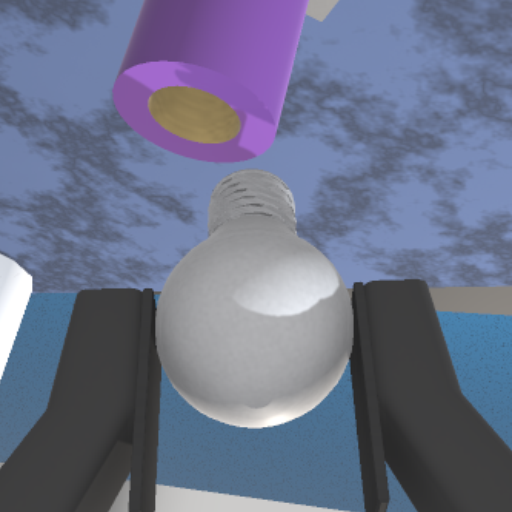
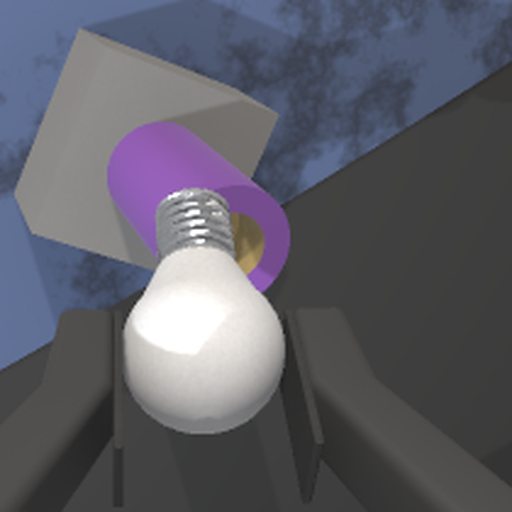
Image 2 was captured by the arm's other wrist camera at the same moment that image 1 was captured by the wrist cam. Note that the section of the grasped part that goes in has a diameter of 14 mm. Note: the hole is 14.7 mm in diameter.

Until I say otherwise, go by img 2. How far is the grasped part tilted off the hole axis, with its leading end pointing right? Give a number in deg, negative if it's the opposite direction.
12
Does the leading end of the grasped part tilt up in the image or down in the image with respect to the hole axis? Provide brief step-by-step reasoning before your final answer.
Leading end at x=192, y=212
30 mm back along its center line: x=202, y=350
If it were straight, that would be at x=254, y=277
The difference has a component of 81.2 px down in the image
At about 5.72 px/mm, that's 81.2 / 5.72 = 14.2 mm
Its tail end leans asin(14.2 / 30) = 28° that way, so its leading end points up in the image
Answer: up
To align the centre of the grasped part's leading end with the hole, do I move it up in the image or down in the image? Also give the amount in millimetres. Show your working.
Leading end at x=192, y=212, hole at x=230, y=247
Gap along the axis ≈ 7.2 mm
Pushed straight in, it lands at x=180, y=199
Its miss has a component of 53.0 px up in the image
Scale that way ≈ 4.88 px/mm
Offset = 53.0 / 4.88 = 10.9 mm
Answer: down, 10.9 mm
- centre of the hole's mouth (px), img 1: x=194, y=116
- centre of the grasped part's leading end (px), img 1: x=251, y=203
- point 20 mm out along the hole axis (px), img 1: x=160, y=228
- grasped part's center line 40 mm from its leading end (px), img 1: x=256, y=377
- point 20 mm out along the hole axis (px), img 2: x=269, y=289
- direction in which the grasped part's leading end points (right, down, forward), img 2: [0.02, -0.73, 0.69]
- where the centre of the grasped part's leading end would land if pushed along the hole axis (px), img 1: x=261, y=166
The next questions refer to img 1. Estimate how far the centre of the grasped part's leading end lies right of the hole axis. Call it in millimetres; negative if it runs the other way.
12.3
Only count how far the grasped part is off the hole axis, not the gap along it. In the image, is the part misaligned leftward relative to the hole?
No
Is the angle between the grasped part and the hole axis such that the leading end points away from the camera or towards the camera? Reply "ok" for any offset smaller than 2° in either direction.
away
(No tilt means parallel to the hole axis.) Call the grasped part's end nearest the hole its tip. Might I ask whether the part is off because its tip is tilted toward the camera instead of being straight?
No
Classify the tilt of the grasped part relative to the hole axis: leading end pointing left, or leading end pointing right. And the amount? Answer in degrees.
left, 7°
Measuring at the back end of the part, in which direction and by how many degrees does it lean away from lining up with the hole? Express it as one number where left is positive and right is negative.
-7°
